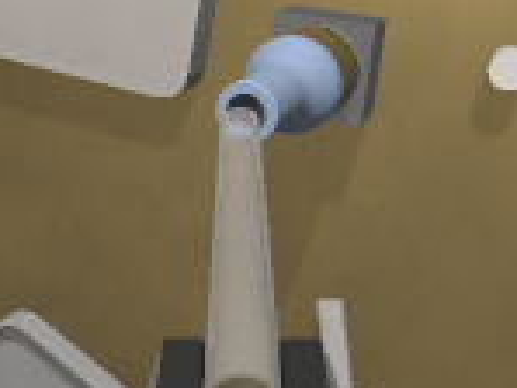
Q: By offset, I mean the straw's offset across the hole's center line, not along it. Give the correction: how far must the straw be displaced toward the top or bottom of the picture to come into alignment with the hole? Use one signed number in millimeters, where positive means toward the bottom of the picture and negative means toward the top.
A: -2.1 mm

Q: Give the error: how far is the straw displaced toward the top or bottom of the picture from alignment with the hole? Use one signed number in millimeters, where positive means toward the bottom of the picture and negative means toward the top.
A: +2.1 mm

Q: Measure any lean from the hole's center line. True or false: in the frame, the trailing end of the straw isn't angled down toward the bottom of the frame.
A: False

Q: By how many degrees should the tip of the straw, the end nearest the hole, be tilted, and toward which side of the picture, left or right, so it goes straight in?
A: 18° to the right

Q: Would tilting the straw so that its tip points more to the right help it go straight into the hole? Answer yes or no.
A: yes
